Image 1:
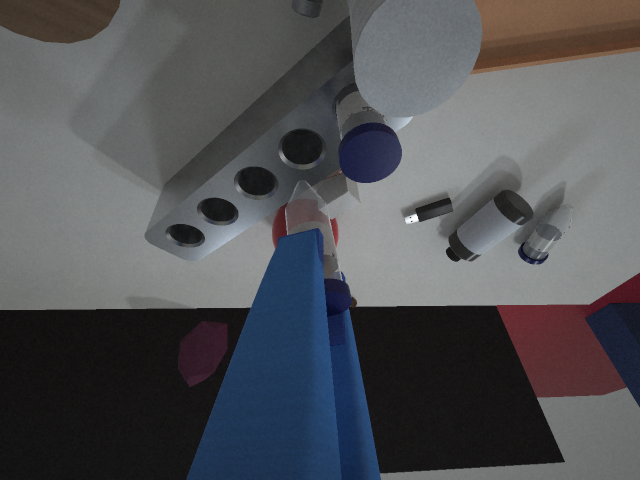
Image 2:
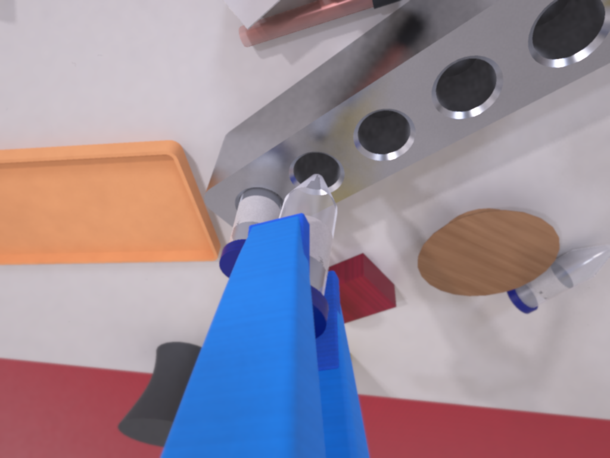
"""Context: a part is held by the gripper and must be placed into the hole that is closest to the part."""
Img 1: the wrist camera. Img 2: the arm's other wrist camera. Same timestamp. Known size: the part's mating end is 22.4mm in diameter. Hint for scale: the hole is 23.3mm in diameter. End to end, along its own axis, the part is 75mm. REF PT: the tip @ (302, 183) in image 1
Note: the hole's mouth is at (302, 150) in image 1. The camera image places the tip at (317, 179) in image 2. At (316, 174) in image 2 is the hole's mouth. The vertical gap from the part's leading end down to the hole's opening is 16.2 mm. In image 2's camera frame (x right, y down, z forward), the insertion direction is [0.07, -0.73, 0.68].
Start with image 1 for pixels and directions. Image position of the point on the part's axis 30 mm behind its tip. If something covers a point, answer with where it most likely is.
(308, 225)
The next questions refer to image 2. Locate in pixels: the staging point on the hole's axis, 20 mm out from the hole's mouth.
(314, 202)
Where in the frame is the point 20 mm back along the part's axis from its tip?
(310, 208)
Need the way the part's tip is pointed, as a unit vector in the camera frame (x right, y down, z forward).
[0.16, -0.68, 0.71]
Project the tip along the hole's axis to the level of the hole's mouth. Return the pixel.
(318, 156)
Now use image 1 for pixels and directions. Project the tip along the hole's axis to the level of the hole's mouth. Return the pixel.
(301, 165)
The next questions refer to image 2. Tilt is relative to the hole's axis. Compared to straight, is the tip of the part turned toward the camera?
No
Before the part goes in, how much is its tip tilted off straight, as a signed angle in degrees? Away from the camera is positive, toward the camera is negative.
+3°
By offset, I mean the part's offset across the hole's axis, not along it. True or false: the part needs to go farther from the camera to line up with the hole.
True
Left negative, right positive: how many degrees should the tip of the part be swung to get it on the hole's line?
-5°
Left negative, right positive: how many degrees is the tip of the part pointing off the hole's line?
5°
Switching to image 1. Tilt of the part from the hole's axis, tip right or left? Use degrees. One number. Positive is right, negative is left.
-5
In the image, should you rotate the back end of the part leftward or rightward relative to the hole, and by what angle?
Leftward, 5°
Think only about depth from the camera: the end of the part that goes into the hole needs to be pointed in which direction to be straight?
Away from the camera
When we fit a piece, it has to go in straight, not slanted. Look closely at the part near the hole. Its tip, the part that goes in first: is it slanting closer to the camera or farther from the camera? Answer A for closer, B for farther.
A
